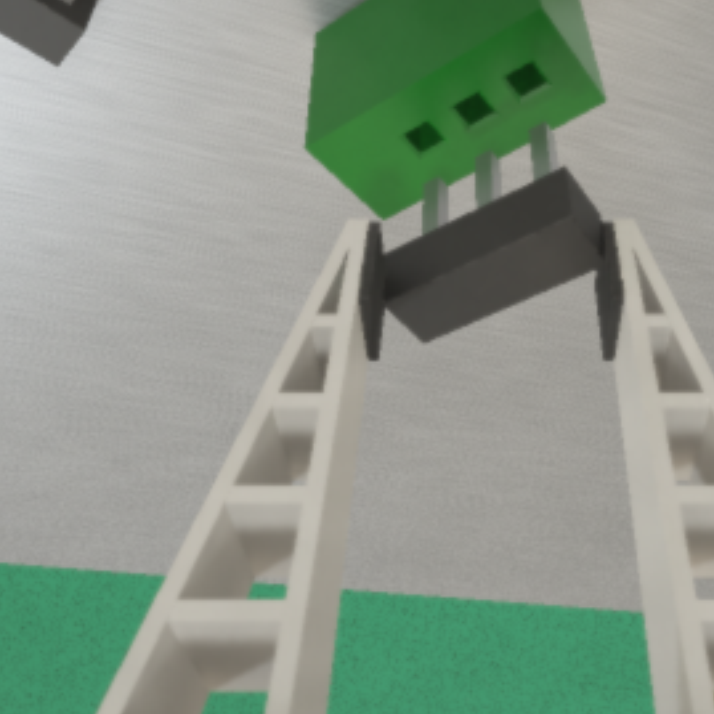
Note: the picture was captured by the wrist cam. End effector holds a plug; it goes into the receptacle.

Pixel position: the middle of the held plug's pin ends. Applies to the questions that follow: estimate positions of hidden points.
[487, 159]
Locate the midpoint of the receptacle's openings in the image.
[473, 111]
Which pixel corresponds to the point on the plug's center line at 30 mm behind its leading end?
[492, 270]
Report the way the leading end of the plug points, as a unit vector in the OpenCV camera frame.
[-0.03, -0.72, 0.70]
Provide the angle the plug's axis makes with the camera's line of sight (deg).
39 deg
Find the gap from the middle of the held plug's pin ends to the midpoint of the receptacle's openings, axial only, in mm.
9.1 mm
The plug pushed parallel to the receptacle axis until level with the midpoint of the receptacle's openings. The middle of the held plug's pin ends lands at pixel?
[484, 129]
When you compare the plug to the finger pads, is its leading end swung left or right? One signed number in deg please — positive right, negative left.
-2
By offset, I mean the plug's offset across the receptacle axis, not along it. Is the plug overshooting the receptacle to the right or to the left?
right
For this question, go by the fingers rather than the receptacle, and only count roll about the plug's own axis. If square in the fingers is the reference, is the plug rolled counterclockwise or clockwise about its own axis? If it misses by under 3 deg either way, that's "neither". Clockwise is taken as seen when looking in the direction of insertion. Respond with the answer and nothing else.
counterclockwise
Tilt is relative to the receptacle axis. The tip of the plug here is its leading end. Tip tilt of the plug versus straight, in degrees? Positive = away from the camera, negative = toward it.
+3°
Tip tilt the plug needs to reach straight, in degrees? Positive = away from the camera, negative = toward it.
-3°
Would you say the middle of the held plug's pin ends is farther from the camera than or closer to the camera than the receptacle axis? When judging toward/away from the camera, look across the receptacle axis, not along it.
farther
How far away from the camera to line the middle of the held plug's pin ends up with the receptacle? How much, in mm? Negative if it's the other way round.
-4.7
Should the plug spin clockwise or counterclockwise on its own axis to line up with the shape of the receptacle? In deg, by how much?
counterclockwise, 1 deg
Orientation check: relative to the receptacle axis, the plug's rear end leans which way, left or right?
left
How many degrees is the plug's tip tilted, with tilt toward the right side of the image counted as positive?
3°
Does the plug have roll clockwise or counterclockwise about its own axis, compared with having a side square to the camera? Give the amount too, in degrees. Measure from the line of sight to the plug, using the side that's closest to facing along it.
counterclockwise, 30 deg
